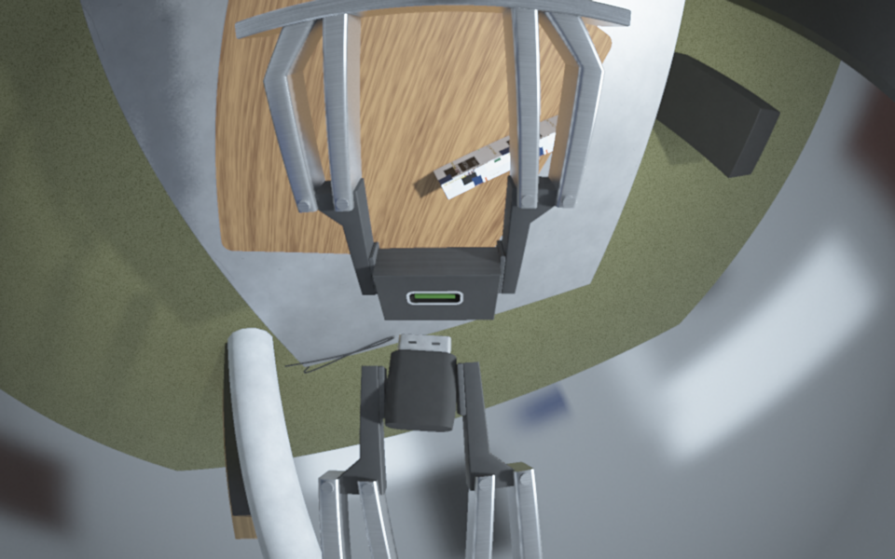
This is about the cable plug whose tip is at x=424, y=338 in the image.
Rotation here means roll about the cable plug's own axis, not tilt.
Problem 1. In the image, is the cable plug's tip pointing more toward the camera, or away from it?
away
